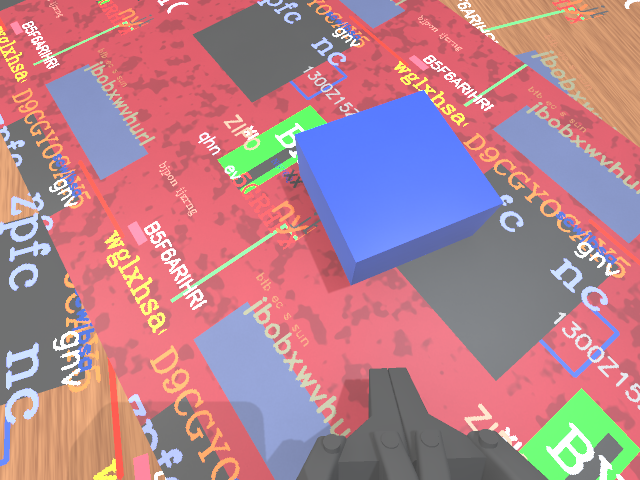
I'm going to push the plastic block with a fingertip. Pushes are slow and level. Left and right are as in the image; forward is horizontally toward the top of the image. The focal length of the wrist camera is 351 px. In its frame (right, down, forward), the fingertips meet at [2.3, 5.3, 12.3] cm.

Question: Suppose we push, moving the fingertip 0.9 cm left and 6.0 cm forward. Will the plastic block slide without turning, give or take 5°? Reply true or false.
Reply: false

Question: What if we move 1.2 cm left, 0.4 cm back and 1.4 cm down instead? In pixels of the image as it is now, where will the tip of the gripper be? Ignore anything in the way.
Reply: [351, 401]
